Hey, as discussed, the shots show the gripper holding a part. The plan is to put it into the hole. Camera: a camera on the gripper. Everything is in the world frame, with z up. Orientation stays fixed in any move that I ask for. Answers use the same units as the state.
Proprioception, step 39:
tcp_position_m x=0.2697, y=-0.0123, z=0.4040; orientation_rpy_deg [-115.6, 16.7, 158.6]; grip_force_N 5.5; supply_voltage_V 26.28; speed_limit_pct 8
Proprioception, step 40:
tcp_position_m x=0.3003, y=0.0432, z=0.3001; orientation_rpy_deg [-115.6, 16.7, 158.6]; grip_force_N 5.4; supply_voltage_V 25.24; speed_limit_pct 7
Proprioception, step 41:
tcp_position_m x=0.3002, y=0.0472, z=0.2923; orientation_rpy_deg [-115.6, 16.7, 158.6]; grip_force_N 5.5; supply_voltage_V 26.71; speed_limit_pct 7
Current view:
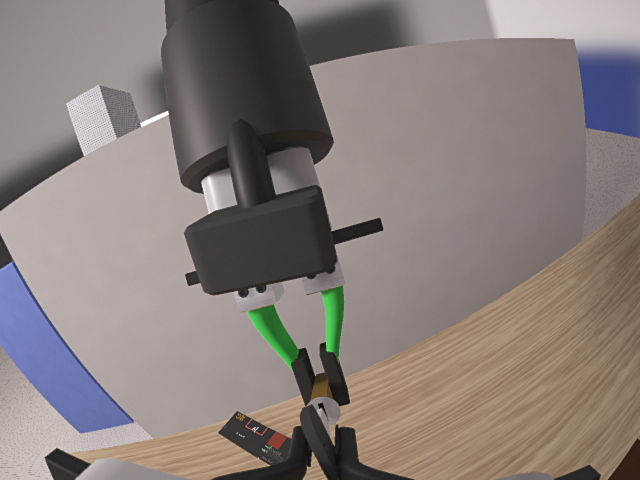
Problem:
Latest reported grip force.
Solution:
5.5 N
